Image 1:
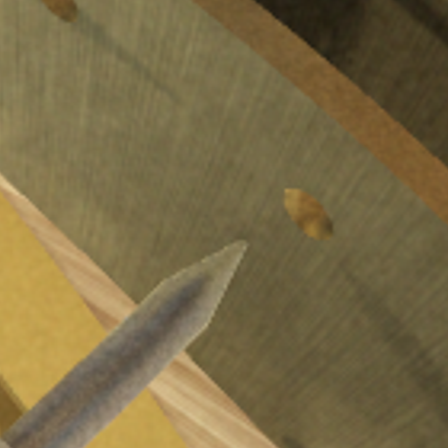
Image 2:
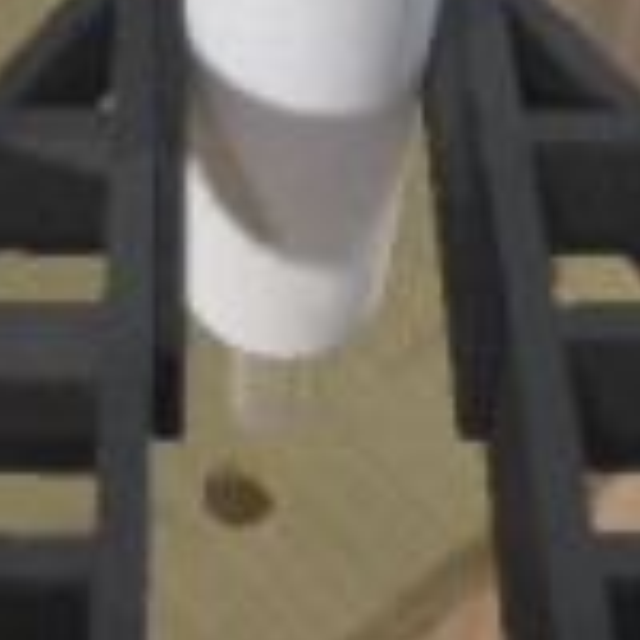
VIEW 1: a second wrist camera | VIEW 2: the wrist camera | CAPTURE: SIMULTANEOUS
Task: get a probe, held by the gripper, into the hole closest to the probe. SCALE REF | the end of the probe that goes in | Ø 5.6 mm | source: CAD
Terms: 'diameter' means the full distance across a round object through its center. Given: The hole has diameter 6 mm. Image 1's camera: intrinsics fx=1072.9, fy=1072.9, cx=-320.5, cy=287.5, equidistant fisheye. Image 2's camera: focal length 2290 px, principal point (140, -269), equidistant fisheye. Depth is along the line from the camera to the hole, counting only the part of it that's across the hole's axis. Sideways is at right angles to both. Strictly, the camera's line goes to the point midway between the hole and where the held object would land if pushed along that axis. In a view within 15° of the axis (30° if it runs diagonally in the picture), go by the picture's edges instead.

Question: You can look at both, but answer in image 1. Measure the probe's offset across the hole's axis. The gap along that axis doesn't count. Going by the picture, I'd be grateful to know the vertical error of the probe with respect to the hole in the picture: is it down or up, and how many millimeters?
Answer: Up, 2.5 mm
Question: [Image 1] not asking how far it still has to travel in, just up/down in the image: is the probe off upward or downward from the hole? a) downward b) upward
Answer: b
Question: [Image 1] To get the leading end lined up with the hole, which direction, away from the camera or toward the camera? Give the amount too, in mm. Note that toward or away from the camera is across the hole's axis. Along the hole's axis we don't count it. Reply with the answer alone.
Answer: 0.6 mm toward
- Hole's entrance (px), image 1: (308, 214)
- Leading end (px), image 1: (244, 242)
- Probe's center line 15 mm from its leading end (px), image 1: (133, 355)
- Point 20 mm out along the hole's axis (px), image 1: (165, 364)
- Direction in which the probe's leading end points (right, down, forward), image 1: [0.76, -0.65, 0.02]
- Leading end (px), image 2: (263, 441)
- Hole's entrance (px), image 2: (239, 493)
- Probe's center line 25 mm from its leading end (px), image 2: (279, 304)
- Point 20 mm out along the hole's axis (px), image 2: (248, 394)
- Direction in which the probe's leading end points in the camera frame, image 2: [0.00, 0.65, 0.76]
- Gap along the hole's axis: 6.4 mm
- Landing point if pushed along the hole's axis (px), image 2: (260, 471)
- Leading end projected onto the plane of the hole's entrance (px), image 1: (286, 197)
